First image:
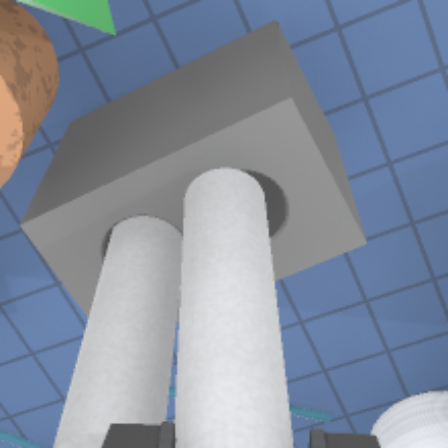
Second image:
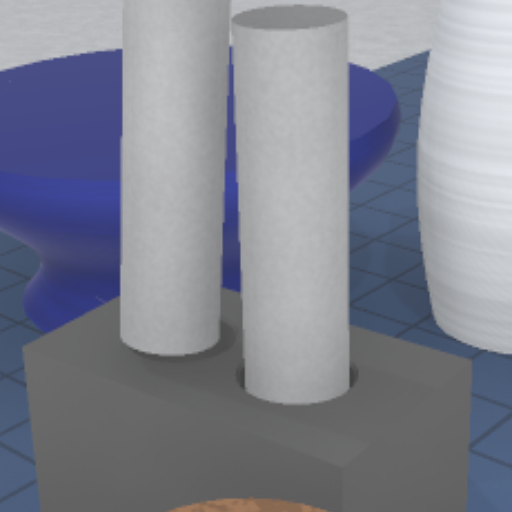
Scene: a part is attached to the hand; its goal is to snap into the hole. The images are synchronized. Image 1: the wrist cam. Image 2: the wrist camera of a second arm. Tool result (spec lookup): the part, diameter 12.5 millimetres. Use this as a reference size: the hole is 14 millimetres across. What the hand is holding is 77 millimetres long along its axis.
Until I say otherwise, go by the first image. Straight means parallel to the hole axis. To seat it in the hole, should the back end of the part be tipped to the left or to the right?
left
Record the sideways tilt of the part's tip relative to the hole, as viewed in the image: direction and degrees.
Left, 2°
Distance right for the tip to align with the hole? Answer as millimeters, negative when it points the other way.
2.8
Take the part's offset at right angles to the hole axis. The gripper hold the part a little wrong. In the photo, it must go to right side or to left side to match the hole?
Right side
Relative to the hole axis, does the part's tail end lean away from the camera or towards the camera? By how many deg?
Away, 5 deg
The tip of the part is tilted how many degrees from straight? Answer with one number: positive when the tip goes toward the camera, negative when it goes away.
+5°
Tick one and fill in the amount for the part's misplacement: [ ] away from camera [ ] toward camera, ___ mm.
Toward camera, 2.8 mm
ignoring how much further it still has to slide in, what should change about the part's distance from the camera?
make it farther
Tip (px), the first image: (224, 201)
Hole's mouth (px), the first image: (242, 210)
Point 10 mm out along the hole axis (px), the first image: (243, 245)
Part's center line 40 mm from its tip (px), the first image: (232, 416)
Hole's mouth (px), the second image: (182, 335)
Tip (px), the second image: (169, 334)
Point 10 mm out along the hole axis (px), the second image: (178, 264)
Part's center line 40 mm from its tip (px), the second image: (176, 16)
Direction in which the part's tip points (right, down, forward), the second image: [-0.02, 0.95, 0.30]
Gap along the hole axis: 2.0 mm
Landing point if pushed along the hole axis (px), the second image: (170, 349)
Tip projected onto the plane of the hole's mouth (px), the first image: (224, 195)
